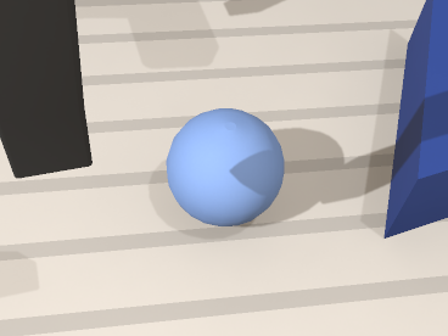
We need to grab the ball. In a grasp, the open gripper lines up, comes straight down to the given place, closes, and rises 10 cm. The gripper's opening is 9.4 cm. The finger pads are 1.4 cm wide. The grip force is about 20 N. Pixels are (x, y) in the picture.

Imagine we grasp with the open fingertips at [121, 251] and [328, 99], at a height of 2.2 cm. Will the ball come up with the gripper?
Yes
